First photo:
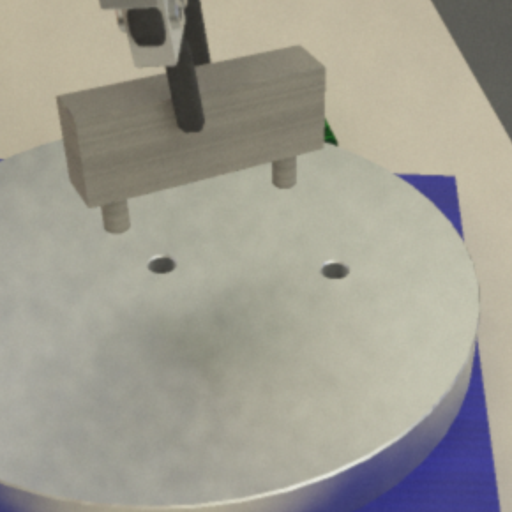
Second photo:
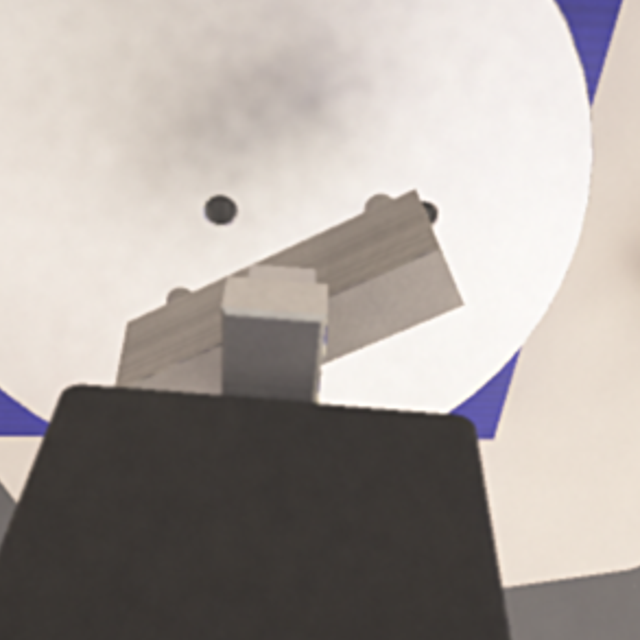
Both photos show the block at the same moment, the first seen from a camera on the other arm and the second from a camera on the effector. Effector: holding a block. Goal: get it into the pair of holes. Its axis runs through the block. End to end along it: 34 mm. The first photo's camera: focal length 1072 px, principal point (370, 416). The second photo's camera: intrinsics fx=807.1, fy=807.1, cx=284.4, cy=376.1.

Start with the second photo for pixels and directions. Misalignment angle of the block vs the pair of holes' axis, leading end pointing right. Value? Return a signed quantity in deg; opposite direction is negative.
0
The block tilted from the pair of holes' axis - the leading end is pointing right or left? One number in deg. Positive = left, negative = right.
0
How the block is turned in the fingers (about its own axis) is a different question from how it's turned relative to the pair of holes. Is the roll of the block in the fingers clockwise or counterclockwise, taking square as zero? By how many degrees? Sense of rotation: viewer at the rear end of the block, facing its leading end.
Counterclockwise, 29 degrees
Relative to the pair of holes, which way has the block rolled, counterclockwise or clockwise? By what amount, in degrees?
Counterclockwise, 29 degrees
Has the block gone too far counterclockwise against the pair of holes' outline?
Yes
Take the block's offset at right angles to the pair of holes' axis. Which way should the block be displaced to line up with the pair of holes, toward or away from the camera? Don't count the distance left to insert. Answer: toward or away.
away
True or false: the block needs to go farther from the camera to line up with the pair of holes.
True
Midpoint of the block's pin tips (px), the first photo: (203, 205)
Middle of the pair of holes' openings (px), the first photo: (248, 266)
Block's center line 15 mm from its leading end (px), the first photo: (200, 152)
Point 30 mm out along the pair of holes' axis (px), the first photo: (245, 168)
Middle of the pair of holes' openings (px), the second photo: (321, 214)
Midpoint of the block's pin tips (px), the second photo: (277, 254)
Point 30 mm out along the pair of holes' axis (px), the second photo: (335, 286)
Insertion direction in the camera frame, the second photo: [-0.05, -0.62, 0.78]
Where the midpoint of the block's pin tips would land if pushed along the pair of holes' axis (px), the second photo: (273, 211)
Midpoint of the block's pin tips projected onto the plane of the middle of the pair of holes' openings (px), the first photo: (207, 265)
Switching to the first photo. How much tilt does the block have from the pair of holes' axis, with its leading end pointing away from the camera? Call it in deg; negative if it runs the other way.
-1
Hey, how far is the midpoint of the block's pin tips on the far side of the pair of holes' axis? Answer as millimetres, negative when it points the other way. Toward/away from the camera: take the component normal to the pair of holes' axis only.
1.3
